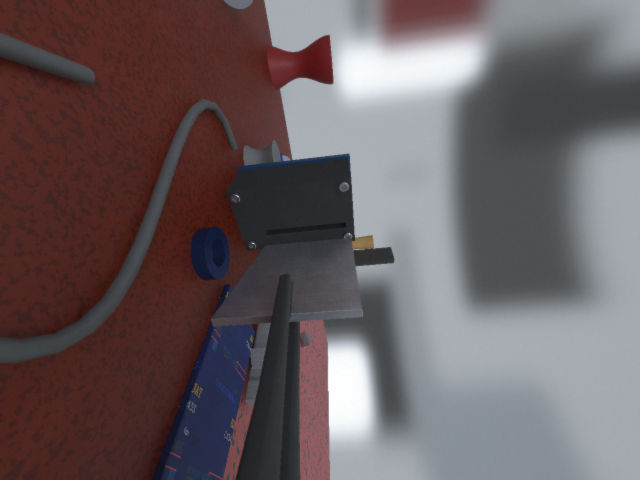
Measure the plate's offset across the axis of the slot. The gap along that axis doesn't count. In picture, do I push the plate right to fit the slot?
No
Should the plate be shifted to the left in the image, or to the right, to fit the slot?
It should be shifted to the left.
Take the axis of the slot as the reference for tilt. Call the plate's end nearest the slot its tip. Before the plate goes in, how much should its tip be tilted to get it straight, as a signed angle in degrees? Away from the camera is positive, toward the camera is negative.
-16°
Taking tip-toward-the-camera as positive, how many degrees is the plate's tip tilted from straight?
-16 degrees
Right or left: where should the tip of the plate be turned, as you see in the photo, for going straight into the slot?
left
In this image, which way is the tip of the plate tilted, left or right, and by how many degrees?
Right, 4 degrees
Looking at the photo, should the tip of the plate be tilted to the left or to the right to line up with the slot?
To the left.
